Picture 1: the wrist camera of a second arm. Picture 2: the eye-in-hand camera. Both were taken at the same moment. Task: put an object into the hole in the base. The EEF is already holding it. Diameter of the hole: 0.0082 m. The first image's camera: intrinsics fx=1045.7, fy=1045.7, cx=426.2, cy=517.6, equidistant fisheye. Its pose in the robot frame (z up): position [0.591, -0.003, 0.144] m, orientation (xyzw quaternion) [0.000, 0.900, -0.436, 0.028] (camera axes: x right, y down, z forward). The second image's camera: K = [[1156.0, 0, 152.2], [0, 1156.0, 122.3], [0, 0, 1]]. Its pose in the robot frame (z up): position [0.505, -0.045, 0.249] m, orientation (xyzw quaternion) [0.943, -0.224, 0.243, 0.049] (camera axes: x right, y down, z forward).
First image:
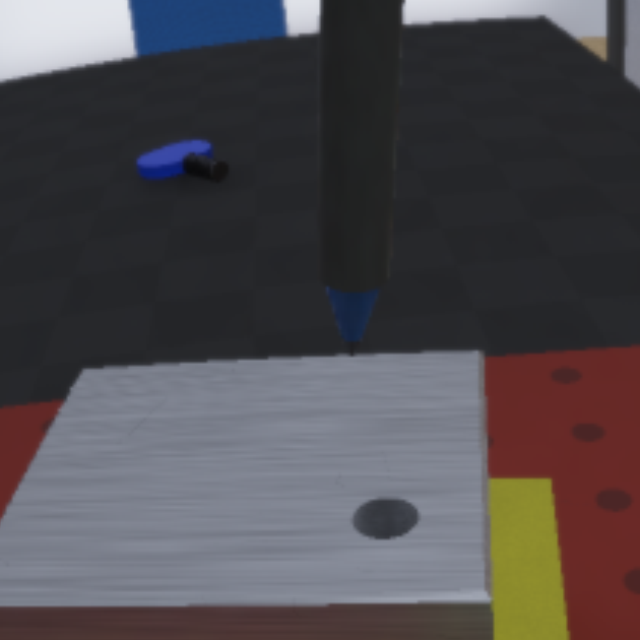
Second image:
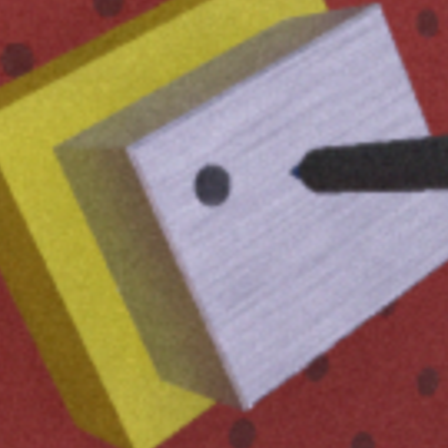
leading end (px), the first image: (351, 354)
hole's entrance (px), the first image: (385, 517)
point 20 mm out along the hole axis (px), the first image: (372, 376)
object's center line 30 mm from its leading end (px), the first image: (358, 92)
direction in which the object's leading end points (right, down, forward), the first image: [-0.06, 0.71, 0.71]
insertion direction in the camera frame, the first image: [0.05, 0.78, 0.62]
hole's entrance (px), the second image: (212, 185)
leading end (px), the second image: (290, 172)
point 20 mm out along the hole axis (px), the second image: (274, 189)
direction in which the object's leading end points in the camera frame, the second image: [-0.34, 0.07, 0.94]
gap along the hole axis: 24 mm
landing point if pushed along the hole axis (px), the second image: (214, 169)
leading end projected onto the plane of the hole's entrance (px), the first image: (369, 530)

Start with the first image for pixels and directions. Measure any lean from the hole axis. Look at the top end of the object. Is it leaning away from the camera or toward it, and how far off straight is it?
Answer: Toward the camera, 7.4 degrees

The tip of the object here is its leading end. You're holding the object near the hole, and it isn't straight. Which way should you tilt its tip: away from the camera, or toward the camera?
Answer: toward

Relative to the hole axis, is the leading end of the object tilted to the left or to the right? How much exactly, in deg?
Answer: left, 5.7°

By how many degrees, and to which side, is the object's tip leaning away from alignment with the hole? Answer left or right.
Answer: 5.7 degrees, left

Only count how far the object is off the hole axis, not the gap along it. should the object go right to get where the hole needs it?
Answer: yes

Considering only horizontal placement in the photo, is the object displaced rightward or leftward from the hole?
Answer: It's displaced leftward.
